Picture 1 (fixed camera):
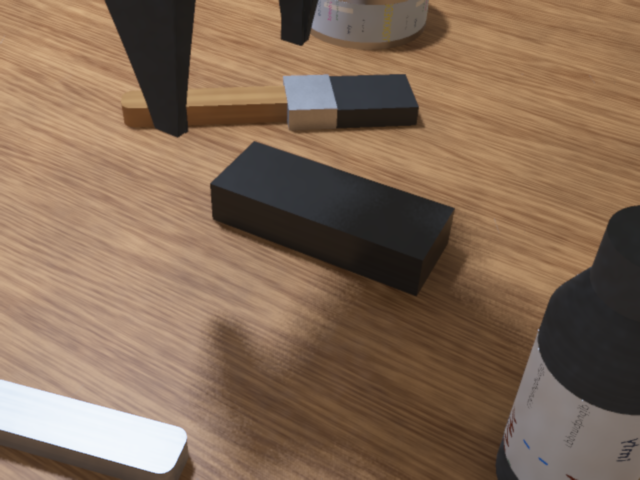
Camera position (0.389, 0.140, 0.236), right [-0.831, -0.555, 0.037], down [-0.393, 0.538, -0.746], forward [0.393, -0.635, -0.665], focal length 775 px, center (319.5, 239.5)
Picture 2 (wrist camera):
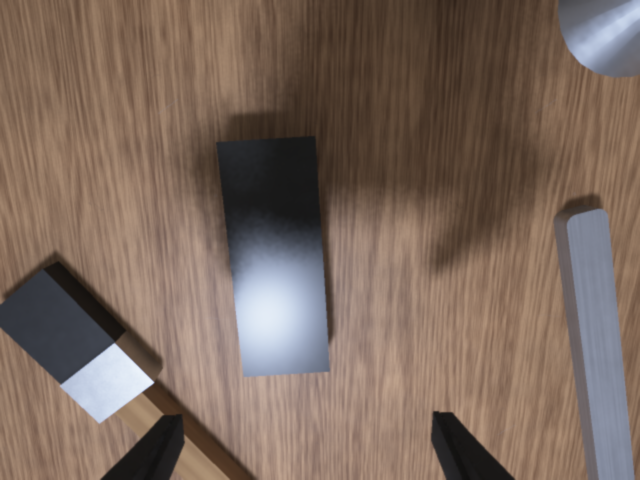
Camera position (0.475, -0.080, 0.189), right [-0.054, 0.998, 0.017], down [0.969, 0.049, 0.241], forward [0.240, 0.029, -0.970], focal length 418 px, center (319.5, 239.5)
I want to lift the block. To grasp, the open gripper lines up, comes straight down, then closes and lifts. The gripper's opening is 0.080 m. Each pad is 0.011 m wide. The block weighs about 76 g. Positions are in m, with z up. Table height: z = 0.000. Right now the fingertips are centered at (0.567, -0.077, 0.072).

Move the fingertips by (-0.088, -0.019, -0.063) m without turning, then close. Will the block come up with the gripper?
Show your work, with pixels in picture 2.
Open fingertips: (178, 141) and (370, 141)
Their height above the table: 0.010 m
Way in: clear.
The fingers overlap it by 0.012 m from their tips.
Width at the pads: 0.038 m
Once gripped, the pads press on it head-on.
Weight: about 76 g
Center of mass: (278, 257), 0.050 m horizontally from the middle of where it's gripped
The pads can hold that.
Answer: Yes

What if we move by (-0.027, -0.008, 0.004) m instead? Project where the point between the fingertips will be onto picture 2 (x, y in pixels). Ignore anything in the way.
(284, 357)

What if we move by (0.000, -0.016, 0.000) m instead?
(258, 424)

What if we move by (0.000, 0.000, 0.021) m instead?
(307, 477)

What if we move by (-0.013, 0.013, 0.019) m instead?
(355, 434)
